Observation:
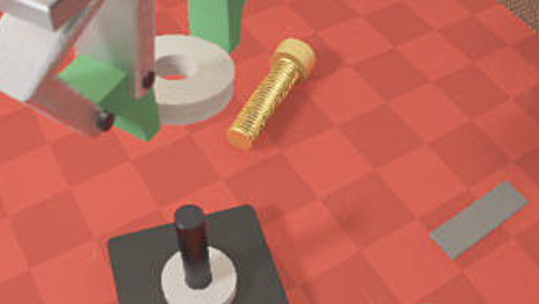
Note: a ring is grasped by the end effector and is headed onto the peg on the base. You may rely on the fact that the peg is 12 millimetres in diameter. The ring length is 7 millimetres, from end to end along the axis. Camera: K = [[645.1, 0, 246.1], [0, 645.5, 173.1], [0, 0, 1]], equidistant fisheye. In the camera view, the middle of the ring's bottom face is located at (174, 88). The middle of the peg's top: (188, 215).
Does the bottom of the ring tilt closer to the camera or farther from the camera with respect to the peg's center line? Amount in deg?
Closer, 7.2 degrees

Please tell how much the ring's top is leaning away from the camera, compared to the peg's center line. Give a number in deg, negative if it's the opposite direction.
7.2

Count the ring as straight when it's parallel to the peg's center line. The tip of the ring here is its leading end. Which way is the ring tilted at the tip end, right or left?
Left

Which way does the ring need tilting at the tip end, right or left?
Right

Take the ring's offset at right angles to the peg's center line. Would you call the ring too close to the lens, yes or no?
Yes
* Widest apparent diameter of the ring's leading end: 117 px
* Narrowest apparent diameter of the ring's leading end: 70 px
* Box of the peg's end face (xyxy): [175, 204, 202, 226]
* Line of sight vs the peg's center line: 34.4 degrees
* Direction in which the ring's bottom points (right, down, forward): [-0.07, 0.71, 0.70]
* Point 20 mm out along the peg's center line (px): (184, 184)
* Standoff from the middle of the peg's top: 0.0758 m
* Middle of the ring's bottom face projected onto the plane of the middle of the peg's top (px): (194, 232)
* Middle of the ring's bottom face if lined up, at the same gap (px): (167, 69)
